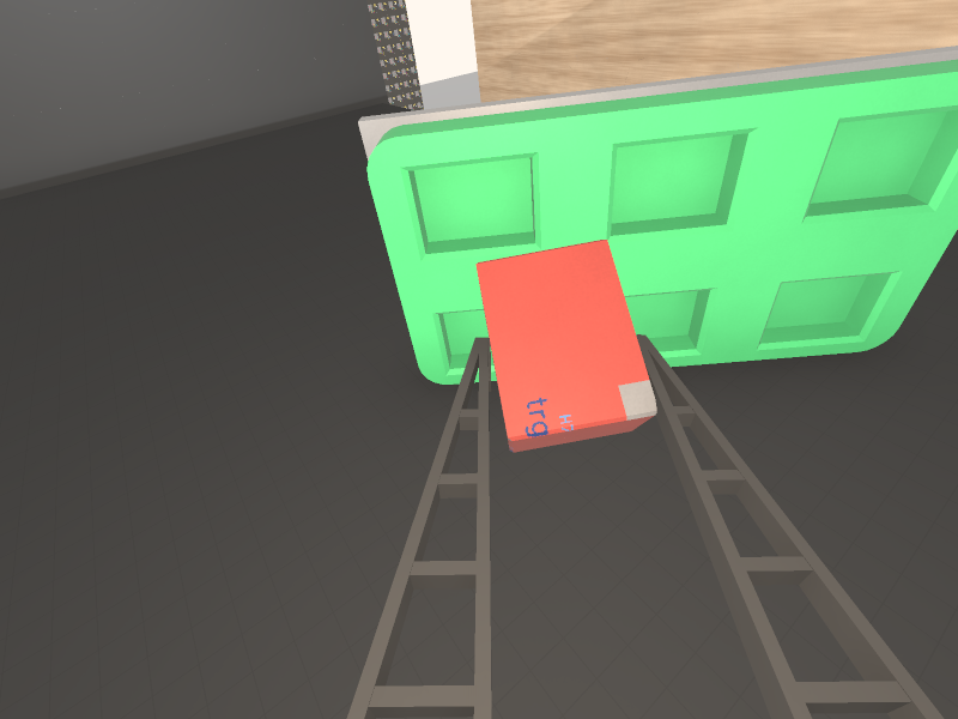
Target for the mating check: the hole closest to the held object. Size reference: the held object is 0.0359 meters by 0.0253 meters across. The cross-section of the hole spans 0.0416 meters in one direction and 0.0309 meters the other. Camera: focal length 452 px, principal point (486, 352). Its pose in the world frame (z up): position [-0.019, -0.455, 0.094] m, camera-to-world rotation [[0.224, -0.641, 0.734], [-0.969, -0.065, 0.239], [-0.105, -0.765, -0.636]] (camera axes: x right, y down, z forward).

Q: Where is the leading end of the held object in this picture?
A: (538, 272)

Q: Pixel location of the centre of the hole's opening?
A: (475, 211)

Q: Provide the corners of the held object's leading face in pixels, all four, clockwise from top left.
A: (478, 262), (602, 239), (589, 280), (484, 299)

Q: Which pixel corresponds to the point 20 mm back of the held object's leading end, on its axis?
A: (553, 334)

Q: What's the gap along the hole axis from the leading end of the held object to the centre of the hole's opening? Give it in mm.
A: 35.8 mm

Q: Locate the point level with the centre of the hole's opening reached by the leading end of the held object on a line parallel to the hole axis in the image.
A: (529, 221)

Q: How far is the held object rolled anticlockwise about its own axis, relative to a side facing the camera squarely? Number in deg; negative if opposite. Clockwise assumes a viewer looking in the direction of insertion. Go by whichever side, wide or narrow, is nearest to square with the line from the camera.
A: -9

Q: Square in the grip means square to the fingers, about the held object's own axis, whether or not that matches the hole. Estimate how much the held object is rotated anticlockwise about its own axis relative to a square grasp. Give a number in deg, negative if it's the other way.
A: 3

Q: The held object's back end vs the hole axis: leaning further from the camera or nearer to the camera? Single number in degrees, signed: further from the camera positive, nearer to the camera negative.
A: 31

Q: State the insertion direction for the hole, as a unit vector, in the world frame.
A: [0.97, 0.23, 0.00]

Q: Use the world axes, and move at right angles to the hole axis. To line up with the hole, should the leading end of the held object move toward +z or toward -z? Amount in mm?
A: 5.9 mm +z

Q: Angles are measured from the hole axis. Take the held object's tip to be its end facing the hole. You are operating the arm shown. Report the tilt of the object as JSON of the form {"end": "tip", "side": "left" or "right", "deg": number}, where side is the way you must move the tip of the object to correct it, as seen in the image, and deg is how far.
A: {"end": "tip", "side": "right", "deg": 7}

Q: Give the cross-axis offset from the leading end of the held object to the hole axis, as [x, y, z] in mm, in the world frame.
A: [-4.3, 18.4, 5.9]

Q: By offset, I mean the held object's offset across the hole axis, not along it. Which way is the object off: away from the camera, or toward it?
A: away

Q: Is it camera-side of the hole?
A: No.
